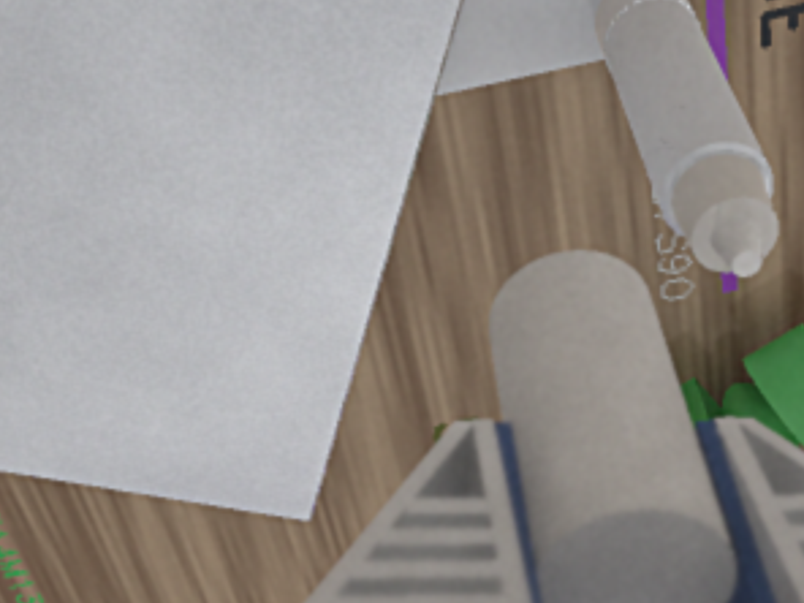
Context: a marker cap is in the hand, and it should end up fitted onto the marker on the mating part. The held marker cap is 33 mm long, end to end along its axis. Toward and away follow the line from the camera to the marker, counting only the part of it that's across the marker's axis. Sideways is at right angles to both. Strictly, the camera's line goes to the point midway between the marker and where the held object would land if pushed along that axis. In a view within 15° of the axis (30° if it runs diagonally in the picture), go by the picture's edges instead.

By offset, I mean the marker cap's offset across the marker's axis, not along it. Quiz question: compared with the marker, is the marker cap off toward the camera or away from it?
Toward it
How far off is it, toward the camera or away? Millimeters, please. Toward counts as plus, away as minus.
+20.8 mm
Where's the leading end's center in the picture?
(569, 318)
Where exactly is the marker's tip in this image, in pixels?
(746, 264)
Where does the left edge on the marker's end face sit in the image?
(732, 269)
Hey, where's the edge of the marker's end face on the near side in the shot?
(743, 252)
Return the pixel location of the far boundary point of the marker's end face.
(750, 275)
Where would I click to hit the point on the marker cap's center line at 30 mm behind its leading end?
(626, 555)
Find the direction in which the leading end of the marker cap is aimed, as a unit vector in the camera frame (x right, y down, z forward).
[-0.01, -0.65, 0.76]
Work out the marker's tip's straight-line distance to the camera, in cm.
16.1 cm
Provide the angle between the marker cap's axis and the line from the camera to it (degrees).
35 deg
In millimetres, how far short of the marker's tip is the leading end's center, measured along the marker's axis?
28.1 mm
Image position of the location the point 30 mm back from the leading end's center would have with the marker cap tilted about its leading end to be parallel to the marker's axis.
(626, 555)
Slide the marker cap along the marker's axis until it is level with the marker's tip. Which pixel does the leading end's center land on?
(532, 164)
